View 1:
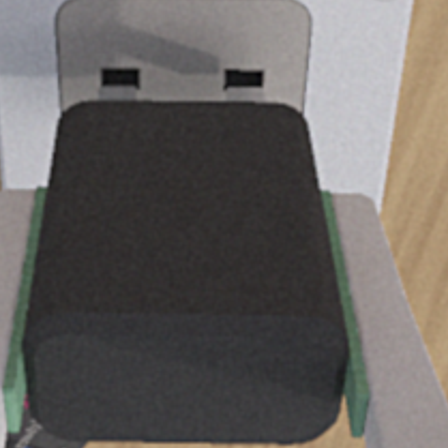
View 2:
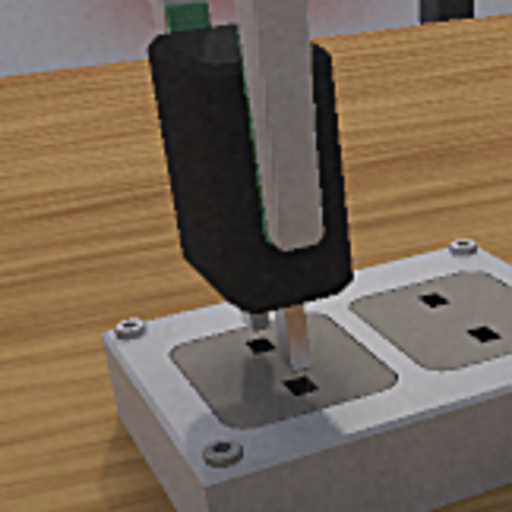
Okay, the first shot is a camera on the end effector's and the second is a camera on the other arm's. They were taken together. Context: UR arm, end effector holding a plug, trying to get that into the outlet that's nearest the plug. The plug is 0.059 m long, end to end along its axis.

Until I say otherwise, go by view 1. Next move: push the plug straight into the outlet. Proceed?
Yes. It's lined up and straight, so slide it straight in.
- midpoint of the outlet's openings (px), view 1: (182, 79)
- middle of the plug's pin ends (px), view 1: (181, 94)
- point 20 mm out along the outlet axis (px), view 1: (183, 155)
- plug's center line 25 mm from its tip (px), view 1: (182, 196)
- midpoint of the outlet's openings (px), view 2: (279, 365)
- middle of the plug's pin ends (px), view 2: (275, 344)
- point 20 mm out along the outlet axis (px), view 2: (267, 272)
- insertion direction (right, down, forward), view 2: [0.06, 0.89, 0.45]
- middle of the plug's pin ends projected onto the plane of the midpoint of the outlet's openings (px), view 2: (278, 365)
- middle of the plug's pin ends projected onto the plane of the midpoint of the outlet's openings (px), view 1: (180, 78)
